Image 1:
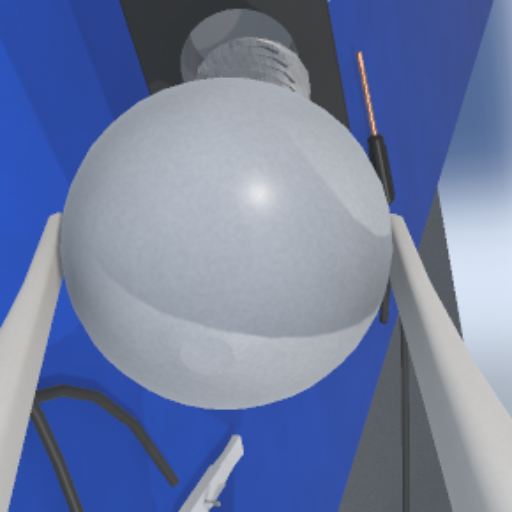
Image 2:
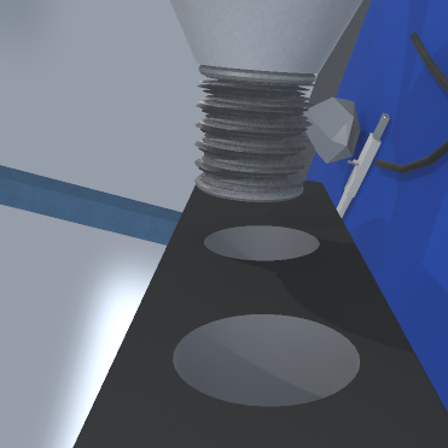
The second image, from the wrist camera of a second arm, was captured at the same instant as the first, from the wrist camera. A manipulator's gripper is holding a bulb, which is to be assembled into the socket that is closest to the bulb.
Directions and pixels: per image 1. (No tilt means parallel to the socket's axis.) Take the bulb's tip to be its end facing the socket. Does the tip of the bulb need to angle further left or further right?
Further left
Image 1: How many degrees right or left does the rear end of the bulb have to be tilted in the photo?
3.7° right.
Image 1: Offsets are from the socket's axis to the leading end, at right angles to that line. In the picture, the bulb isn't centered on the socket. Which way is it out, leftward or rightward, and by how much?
Rightward, 3 mm
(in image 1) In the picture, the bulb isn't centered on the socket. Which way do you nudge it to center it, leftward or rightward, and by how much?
Leftward, 3 mm
